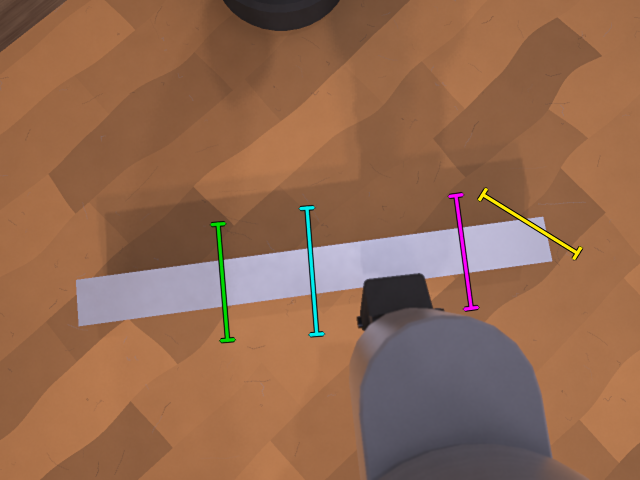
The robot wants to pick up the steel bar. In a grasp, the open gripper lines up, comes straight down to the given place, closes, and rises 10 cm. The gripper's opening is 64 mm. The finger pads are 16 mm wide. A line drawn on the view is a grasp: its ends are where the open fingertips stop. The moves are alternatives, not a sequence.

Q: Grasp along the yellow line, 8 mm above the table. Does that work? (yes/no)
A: no

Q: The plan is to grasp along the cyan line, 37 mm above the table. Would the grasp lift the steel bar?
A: No
